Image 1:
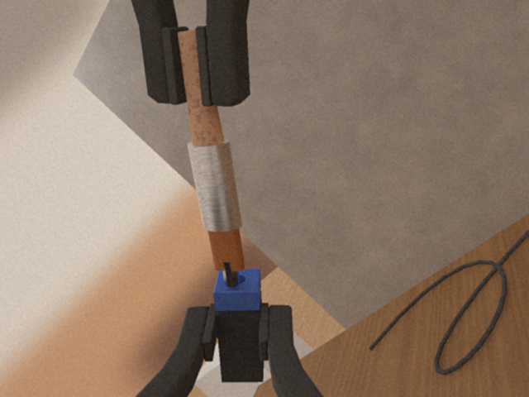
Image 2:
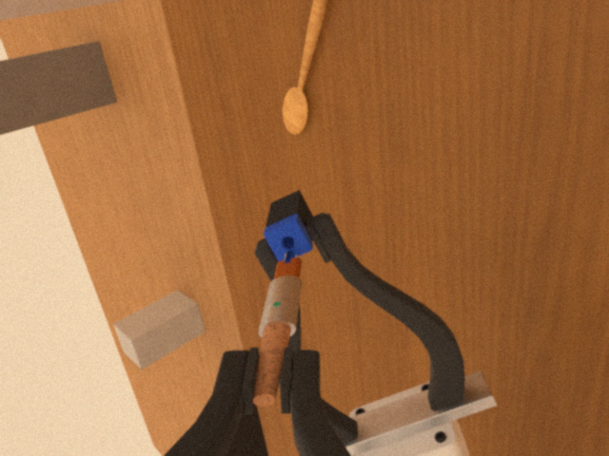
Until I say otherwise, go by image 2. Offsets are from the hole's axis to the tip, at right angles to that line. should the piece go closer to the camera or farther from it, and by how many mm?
closer to the camera, 4 mm
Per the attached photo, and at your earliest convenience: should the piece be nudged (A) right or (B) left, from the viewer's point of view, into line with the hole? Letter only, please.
B
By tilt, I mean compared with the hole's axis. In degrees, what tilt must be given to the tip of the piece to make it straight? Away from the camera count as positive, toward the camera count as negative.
+5°
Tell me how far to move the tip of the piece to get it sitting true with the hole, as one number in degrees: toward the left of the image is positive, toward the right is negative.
2°
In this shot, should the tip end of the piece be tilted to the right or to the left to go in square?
It should be tilted to the left.
